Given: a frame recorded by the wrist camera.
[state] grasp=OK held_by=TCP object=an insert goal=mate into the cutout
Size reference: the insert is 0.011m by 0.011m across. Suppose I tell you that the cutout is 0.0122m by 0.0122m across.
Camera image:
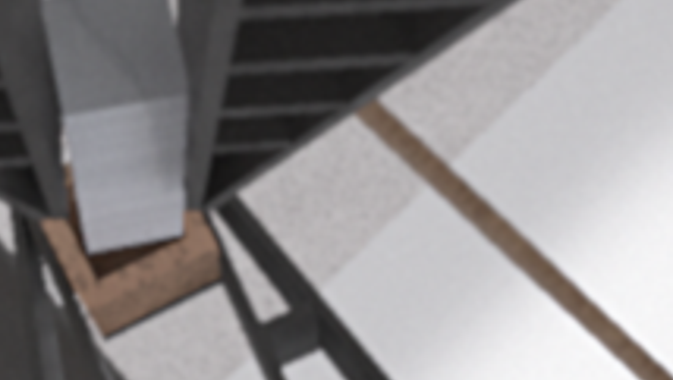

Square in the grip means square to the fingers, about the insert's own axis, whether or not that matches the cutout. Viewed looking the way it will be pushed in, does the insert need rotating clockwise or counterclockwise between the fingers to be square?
clockwise

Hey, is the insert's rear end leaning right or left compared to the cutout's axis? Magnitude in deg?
3.3° right

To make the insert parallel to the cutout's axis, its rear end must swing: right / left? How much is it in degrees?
3.3° left

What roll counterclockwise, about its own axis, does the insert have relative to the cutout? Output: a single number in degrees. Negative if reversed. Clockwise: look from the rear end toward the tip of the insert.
-15.1

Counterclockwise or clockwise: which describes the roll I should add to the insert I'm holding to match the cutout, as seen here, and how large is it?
Counterclockwise, 15.1°.

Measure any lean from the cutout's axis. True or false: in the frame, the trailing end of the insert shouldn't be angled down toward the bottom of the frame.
False

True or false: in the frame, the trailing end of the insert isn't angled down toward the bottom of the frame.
True

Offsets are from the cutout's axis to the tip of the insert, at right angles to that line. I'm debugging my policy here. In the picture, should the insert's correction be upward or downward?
Downward

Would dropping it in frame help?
Yes

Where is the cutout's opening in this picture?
[119, 215]

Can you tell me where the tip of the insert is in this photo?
[125, 198]

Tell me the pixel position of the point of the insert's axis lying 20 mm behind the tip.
[122, 145]

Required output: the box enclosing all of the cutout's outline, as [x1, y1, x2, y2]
[51, 148, 187, 282]

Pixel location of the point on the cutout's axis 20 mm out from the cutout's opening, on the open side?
[104, 171]

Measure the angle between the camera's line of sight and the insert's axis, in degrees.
15.9

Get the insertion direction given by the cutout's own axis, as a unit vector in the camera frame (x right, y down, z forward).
[0.01, 0.10, 1.00]

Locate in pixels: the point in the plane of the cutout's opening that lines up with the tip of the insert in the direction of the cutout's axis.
[129, 208]

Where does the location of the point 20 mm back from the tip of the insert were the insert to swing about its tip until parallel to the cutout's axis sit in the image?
[110, 151]
